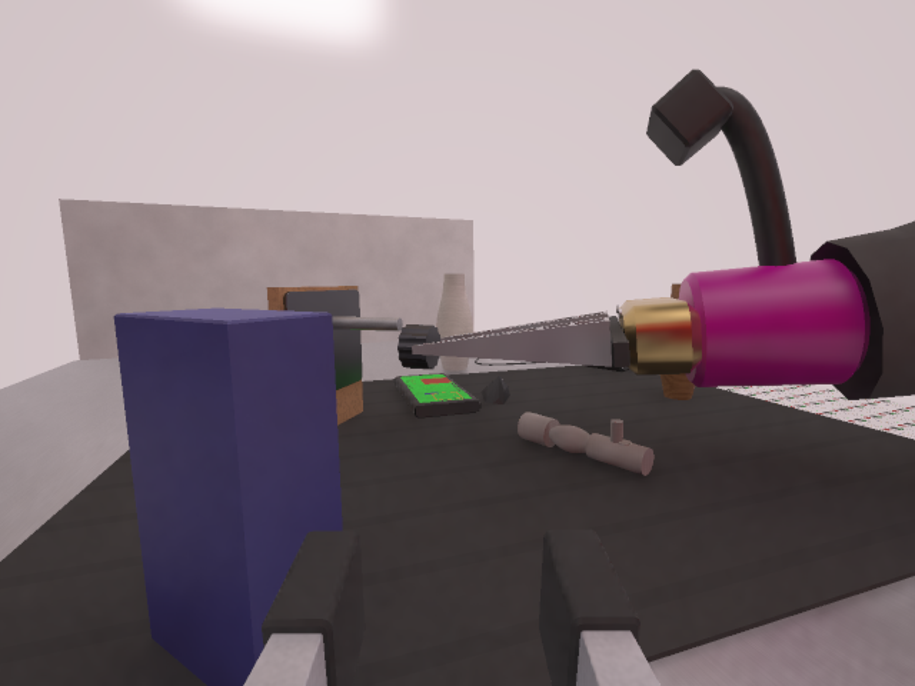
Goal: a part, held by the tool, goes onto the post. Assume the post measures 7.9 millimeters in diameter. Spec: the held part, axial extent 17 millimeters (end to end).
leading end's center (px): [407, 346]
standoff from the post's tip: 1.3 mm
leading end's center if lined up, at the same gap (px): [401, 324]
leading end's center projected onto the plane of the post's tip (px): [405, 346]
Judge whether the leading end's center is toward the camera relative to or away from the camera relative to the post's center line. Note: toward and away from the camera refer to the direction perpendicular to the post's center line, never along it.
away
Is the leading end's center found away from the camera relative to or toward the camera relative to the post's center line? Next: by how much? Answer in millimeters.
away, 8.0 mm
